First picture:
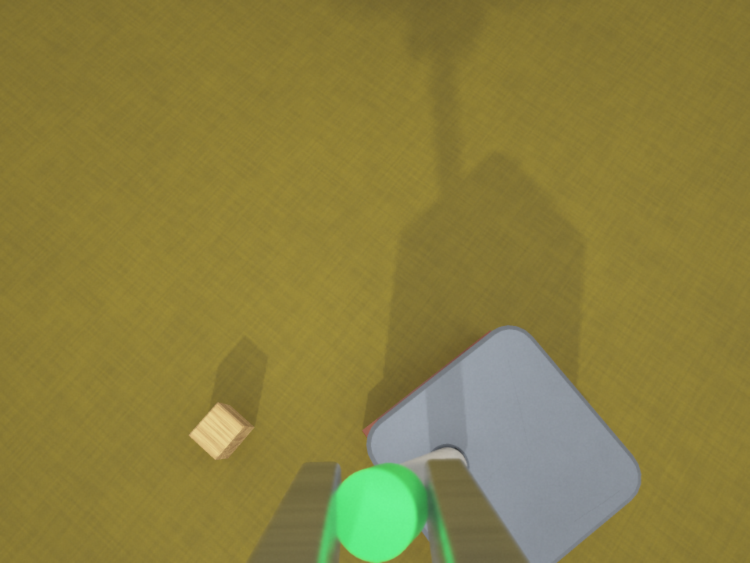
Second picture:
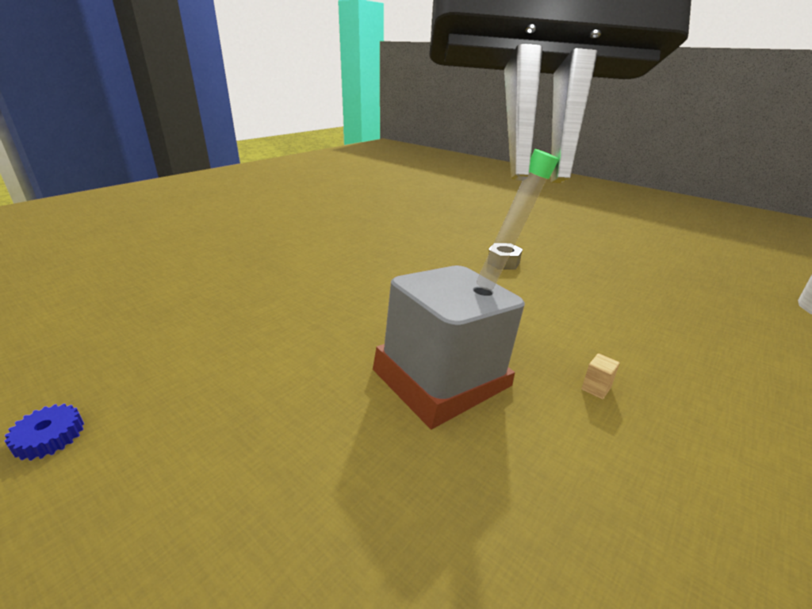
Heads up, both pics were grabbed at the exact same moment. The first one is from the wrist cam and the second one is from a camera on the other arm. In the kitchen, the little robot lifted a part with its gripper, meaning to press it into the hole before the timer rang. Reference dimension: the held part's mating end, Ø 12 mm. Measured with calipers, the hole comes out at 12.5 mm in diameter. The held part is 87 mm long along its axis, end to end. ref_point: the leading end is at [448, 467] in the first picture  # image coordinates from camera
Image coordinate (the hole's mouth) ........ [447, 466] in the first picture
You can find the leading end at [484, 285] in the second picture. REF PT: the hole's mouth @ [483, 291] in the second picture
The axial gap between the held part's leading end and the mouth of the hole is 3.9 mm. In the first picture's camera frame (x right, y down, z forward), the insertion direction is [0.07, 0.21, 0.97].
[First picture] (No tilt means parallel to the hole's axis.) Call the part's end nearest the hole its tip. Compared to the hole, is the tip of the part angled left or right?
Right.
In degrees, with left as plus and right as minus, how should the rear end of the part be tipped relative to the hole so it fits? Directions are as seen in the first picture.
-12.4°
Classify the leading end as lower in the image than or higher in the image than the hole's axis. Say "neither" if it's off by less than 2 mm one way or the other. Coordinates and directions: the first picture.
neither
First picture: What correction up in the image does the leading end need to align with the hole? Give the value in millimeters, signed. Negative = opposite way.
-0.1
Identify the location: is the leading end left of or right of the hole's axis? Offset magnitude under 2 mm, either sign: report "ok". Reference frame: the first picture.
ok
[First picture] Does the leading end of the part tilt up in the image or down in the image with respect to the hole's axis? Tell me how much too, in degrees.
0.9° down
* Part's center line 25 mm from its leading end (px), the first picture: [435, 475]
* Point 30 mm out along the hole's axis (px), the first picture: [456, 478]
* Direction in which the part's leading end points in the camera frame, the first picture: [0.28, 0.22, 0.93]
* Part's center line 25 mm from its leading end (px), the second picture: [500, 251]
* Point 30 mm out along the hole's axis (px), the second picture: [492, 248]
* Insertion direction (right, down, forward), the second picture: [-0.11, 0.89, 0.44]
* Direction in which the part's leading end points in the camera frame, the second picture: [-0.32, 0.84, 0.44]
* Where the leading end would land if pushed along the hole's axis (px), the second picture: [483, 291]
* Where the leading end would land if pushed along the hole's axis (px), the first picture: [447, 465]
